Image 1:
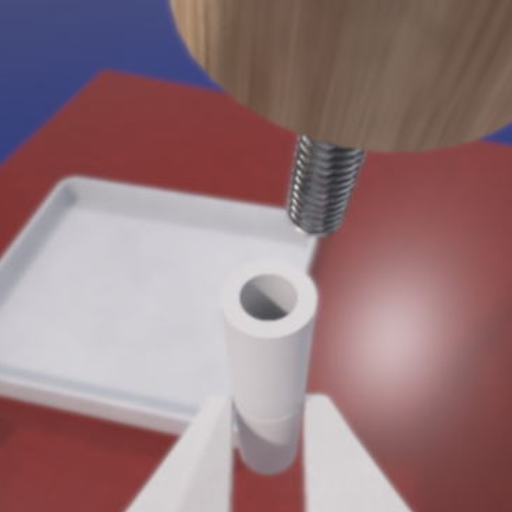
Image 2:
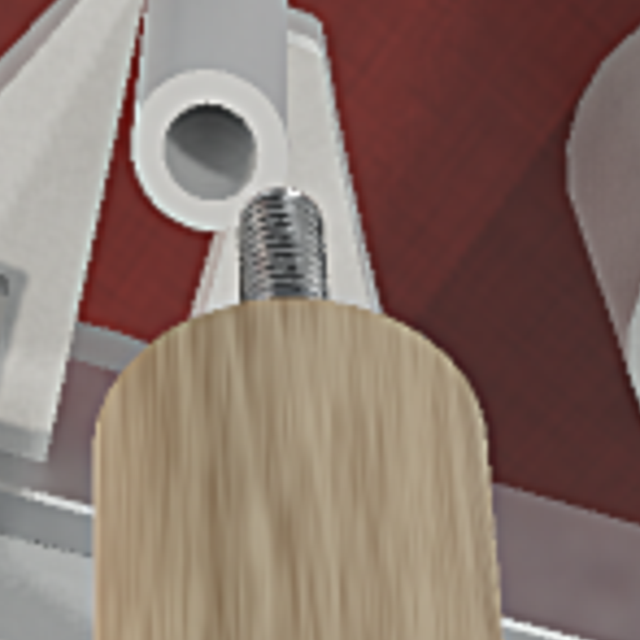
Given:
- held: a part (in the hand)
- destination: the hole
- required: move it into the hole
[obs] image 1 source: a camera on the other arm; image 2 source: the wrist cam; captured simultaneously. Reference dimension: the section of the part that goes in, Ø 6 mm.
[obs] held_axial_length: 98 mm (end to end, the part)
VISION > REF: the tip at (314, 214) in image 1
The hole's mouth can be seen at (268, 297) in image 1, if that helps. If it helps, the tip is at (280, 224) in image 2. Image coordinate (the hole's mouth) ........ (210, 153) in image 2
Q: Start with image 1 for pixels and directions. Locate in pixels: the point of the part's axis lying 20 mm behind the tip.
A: (361, 26)
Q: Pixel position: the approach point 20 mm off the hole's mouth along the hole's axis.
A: (268, 154)
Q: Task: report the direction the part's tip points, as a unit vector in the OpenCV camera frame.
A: [-0.08, 0.34, 0.94]
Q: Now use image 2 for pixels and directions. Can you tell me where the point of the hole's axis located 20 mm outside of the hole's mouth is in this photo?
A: (203, 309)
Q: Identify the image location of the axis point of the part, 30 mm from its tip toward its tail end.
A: (295, 561)
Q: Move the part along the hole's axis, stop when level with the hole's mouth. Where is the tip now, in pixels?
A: (281, 143)
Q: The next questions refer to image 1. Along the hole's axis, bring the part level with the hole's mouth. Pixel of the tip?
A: (307, 281)
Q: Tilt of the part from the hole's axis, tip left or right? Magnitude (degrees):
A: left, 5°
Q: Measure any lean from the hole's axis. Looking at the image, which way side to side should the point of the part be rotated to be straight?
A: Right
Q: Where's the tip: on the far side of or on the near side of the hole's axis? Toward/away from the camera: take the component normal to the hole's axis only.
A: far side
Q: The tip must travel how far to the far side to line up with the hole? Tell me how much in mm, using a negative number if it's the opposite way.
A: -2.5
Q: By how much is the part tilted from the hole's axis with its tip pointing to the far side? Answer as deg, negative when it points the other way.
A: 8
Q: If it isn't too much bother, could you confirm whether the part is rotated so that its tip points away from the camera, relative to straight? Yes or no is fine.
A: Yes
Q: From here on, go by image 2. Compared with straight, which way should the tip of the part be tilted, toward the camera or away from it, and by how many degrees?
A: Away from the camera, 9°
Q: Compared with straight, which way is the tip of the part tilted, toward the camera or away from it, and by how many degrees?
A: Toward the camera, 9°
